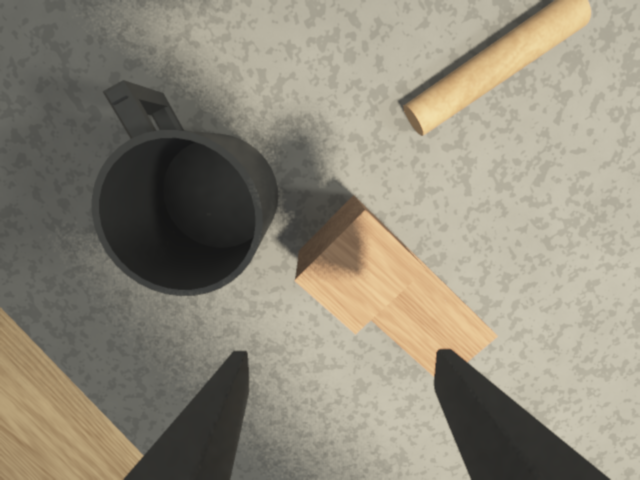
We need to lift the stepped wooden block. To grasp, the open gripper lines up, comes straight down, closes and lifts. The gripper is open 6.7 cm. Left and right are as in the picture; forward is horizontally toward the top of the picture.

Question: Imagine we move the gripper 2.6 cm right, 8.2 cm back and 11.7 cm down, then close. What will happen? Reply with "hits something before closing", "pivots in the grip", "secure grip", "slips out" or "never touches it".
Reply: never touches it

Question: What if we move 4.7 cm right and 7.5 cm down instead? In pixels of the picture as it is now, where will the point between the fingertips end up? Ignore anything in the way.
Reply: (417, 288)

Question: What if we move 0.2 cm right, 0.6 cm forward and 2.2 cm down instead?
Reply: (343, 324)

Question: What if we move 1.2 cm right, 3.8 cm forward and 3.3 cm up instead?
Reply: (403, 314)

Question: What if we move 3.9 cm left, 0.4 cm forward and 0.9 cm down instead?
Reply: (238, 345)

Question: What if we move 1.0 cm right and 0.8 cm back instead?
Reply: (368, 387)

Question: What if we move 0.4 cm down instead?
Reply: (341, 363)

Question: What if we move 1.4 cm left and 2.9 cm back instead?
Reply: (302, 436)
